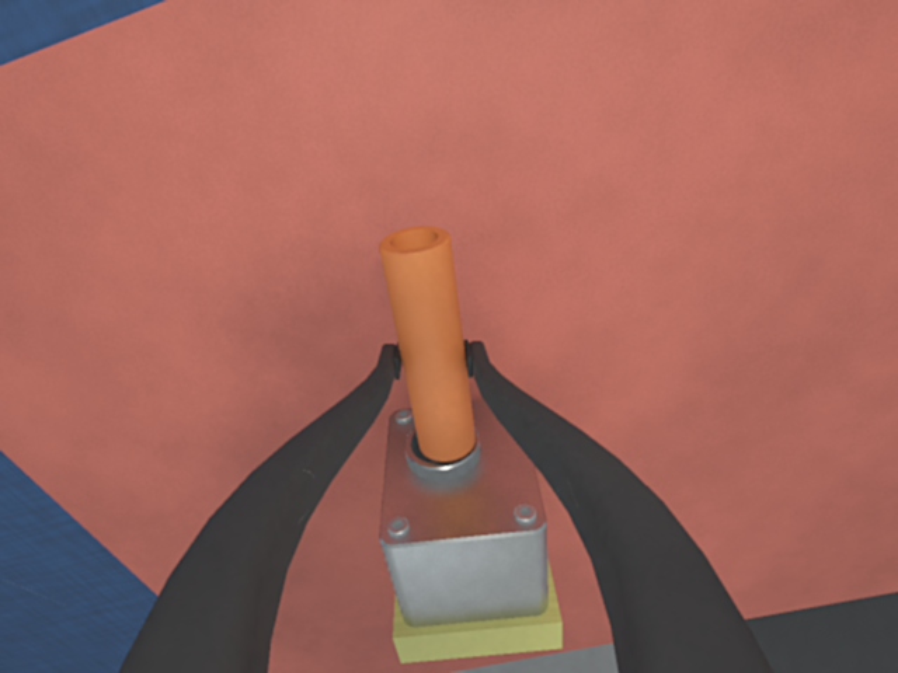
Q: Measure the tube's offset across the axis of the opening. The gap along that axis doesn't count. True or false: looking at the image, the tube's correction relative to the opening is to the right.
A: False
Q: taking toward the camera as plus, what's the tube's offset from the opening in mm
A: +1.6 mm
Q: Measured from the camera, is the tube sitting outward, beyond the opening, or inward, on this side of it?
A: Inward
